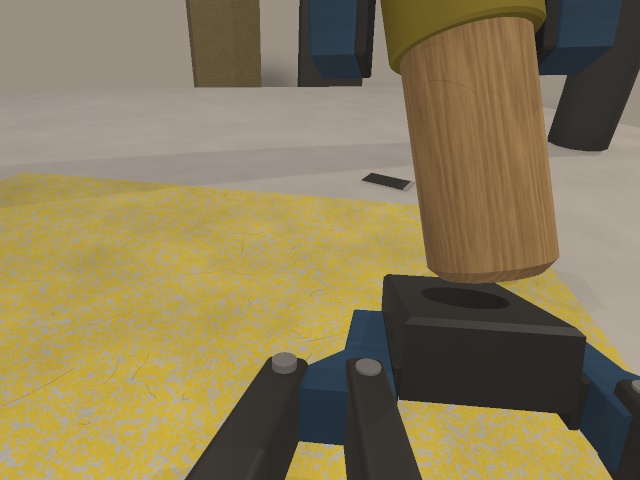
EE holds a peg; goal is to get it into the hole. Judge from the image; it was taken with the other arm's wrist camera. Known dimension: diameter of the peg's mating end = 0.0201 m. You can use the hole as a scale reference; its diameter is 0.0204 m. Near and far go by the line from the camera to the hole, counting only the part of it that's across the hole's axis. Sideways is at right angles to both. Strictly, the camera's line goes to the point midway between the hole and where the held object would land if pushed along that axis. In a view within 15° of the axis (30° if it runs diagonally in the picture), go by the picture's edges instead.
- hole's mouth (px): (463, 297)
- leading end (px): (490, 272)
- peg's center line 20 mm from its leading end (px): (475, 152)
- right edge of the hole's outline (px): (510, 303)
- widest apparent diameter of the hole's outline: 91 px
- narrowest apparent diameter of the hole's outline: 18 px
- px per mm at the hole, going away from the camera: 0.9
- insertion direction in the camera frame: [-0.05, 0.99, 0.10]
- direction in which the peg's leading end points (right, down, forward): [0.15, 0.99, 0.06]
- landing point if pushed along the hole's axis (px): (484, 335)
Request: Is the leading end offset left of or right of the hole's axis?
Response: right
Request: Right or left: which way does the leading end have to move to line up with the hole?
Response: left
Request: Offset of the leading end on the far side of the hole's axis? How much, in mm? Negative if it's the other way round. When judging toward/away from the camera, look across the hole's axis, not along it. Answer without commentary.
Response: -27.5
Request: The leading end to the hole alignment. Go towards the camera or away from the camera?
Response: away
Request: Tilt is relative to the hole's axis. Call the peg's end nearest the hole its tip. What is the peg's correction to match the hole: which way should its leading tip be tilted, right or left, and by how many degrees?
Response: Left, 11 degrees
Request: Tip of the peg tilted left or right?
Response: Right
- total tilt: 12 degrees
